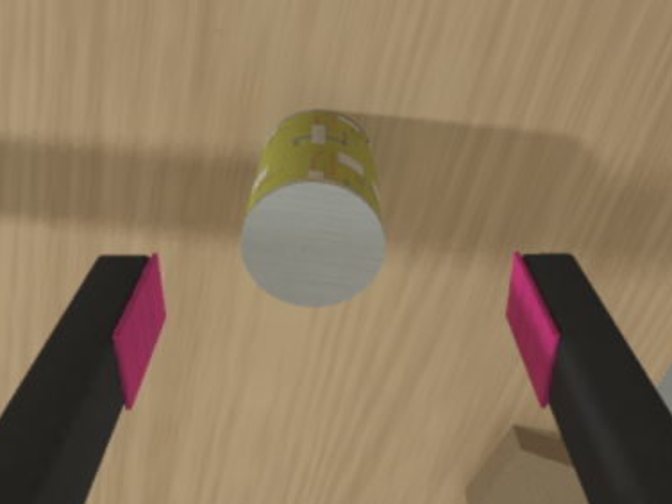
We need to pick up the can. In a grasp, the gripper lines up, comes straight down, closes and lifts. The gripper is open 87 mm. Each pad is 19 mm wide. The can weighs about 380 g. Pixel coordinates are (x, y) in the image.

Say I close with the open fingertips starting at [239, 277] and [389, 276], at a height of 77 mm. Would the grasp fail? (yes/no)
yes
